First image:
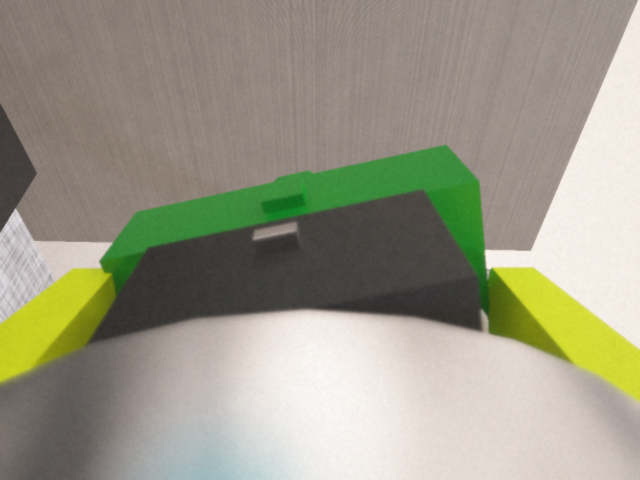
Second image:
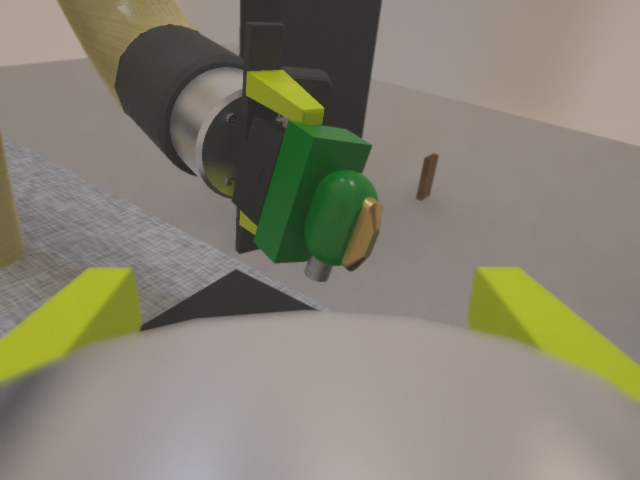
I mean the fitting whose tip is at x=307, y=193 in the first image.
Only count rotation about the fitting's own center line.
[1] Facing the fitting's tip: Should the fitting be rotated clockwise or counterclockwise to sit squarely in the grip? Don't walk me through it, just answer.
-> Counterclockwise
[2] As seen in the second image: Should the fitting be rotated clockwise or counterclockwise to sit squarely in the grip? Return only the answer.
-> Counterclockwise
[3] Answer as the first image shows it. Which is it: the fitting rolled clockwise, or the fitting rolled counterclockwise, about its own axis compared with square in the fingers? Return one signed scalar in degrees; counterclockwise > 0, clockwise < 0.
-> 13
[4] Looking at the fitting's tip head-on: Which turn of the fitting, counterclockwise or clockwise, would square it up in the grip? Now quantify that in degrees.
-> 13° counterclockwise
